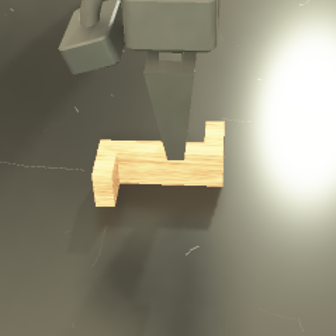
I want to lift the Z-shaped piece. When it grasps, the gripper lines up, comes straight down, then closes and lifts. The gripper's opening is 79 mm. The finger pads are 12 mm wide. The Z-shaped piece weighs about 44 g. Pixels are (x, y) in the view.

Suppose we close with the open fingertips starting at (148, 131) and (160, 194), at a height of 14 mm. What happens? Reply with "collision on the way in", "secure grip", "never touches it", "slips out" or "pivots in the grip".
secure grip
